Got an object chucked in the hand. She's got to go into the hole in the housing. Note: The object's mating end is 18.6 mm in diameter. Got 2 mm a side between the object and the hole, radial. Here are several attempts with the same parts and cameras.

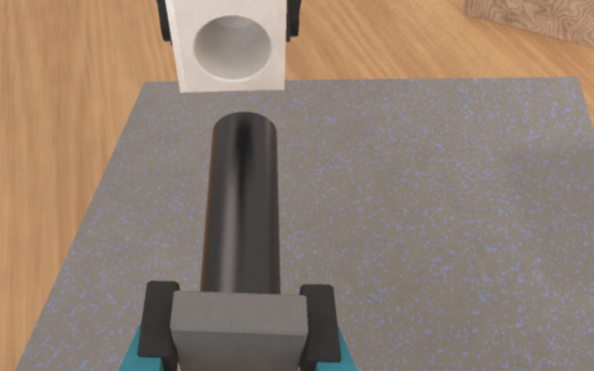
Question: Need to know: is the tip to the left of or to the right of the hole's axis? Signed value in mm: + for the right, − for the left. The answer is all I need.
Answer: 4

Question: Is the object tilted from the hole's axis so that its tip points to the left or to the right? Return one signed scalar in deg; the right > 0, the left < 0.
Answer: 1

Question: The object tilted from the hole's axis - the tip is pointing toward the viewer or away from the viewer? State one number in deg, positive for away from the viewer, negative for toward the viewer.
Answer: -2
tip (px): [244, 134]

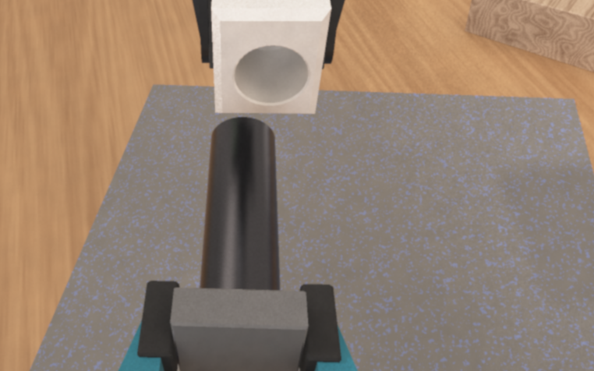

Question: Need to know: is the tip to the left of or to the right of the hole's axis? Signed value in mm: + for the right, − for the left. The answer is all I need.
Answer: -9

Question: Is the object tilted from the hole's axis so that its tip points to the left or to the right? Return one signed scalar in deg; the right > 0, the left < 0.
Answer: 0

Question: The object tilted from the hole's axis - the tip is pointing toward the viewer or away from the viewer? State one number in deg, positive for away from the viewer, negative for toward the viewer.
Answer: 1
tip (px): [242, 140]

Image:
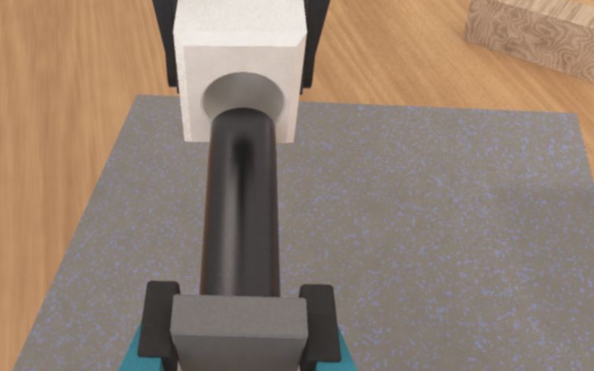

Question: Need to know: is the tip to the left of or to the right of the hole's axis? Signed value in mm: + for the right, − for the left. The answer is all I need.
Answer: 0

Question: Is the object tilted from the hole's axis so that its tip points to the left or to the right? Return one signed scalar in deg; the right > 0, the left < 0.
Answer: 0

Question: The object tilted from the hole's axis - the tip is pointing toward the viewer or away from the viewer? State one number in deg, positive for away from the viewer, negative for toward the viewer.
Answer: -4
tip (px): [243, 129]

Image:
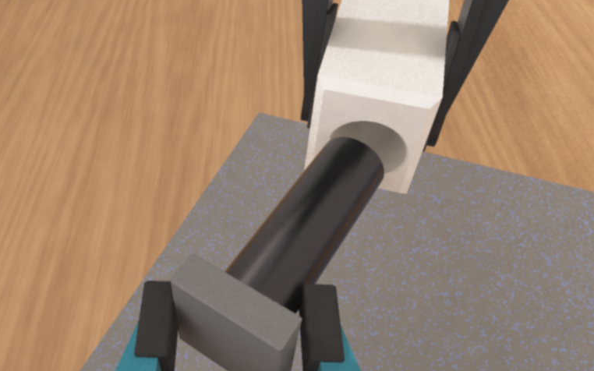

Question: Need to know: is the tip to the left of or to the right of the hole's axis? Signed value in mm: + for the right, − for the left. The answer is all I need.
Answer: -3

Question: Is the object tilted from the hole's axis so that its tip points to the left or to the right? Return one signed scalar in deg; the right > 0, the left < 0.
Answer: 17

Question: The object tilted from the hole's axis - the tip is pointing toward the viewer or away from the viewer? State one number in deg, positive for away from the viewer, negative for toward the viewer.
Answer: 1
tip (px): [352, 164]

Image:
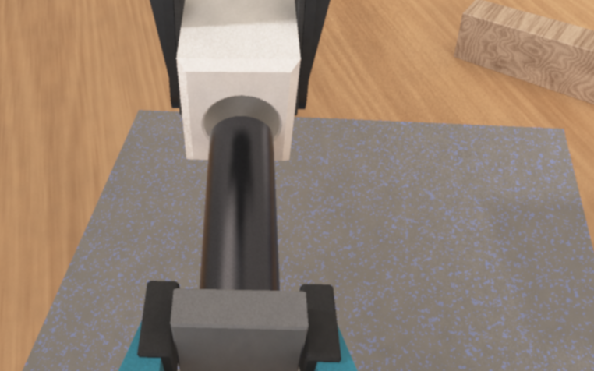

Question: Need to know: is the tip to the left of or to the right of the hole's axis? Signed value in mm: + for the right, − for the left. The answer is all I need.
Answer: 0

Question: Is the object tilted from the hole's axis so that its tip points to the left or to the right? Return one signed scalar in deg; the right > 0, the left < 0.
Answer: 0

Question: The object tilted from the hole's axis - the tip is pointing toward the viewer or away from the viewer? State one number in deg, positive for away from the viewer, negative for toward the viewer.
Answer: 0
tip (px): [241, 139]

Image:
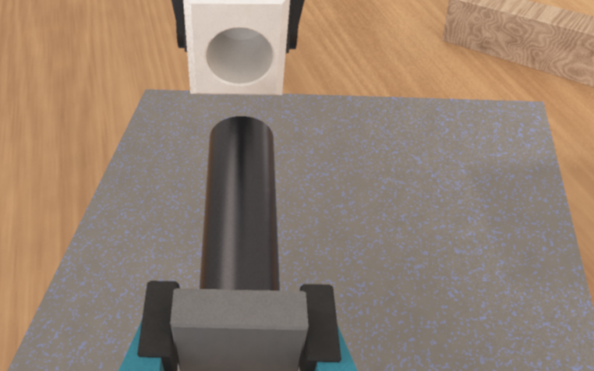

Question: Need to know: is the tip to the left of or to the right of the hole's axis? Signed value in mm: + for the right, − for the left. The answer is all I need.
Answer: 1

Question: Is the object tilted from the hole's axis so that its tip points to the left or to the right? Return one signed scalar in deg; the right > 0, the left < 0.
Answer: -1

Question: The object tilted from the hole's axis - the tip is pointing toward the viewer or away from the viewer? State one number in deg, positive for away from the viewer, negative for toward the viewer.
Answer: -2
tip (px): [241, 139]

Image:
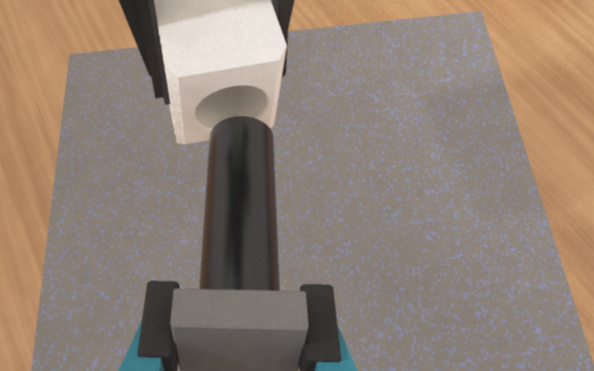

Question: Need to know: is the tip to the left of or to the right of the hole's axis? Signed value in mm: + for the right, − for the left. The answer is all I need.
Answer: 0

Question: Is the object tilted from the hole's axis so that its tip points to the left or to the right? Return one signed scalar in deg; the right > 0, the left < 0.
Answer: 11

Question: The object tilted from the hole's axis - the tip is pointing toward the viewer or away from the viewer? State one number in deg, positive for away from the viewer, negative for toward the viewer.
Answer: 15
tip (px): [241, 139]

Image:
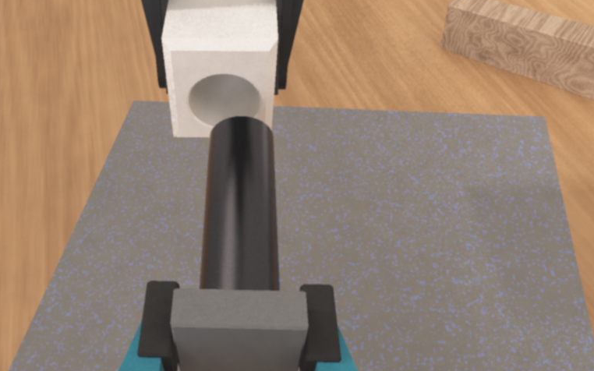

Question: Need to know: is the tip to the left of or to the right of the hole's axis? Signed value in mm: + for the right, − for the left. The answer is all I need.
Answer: 5

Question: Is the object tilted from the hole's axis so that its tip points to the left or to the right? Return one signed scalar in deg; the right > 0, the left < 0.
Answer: 0

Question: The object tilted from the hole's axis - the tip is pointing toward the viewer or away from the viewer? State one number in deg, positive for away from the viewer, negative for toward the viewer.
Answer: 0
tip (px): [241, 139]
